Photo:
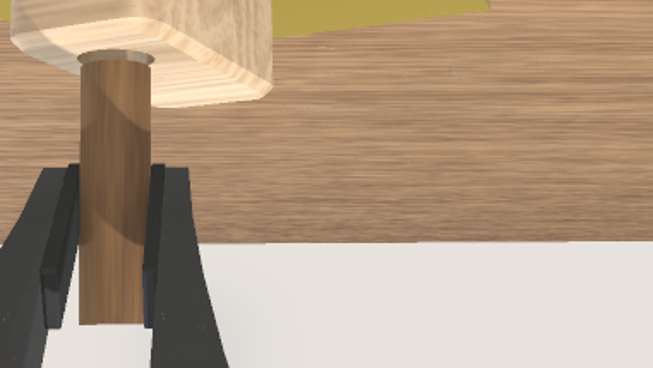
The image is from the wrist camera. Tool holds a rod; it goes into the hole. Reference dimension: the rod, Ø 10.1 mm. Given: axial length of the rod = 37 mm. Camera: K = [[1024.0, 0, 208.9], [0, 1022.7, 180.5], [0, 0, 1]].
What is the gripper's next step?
It's lined up and straight, so slide it straight in.
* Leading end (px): (115, 68)
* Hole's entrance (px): (116, 59)
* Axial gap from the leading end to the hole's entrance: 1.4 mm
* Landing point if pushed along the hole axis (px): (115, 59)
